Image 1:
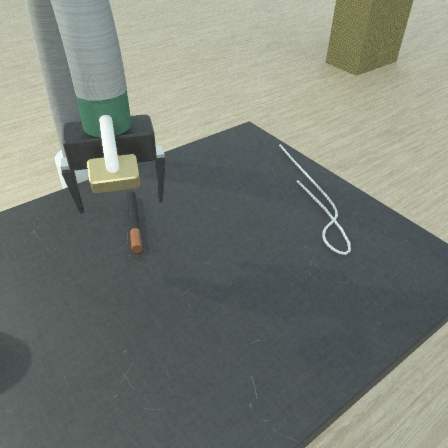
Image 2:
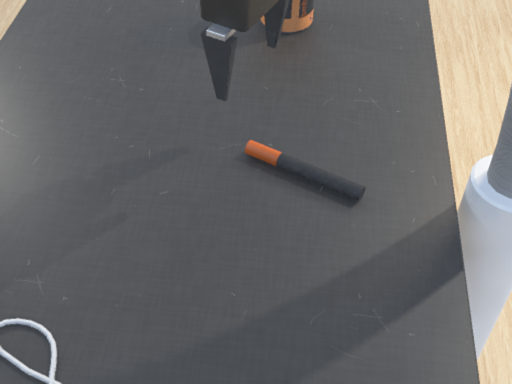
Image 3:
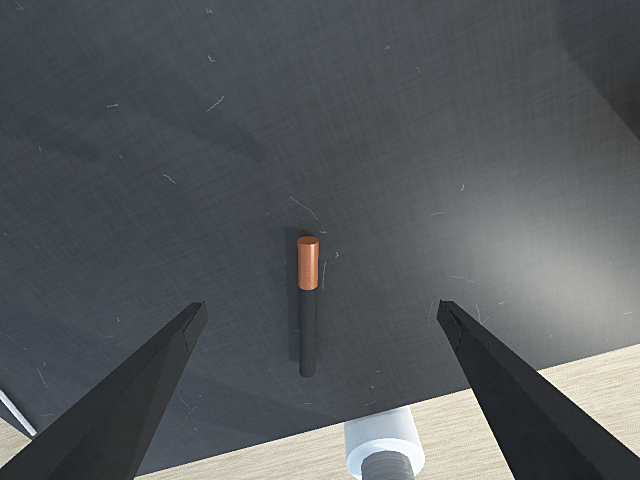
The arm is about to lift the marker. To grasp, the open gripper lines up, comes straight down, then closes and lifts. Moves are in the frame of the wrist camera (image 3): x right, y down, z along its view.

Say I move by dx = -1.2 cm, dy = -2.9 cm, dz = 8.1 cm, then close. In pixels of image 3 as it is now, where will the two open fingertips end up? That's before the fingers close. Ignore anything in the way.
[236, 242] and [373, 241]

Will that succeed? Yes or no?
No

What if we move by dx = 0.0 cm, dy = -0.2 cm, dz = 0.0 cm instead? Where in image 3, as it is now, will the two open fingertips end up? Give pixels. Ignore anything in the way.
[206, 306] and [438, 305]

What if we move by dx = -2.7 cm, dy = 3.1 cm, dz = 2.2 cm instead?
[173, 359] and [368, 358]

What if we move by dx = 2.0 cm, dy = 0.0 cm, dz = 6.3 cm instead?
[275, 285] and [426, 284]

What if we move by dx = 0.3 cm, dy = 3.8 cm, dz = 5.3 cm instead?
[247, 347] and [406, 347]

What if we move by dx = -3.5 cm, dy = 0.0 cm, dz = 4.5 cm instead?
[180, 290] and [347, 289]

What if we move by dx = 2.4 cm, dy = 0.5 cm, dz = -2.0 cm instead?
[248, 339] and [528, 338]

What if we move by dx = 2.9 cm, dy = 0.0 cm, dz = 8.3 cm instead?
[291, 281] and [427, 280]
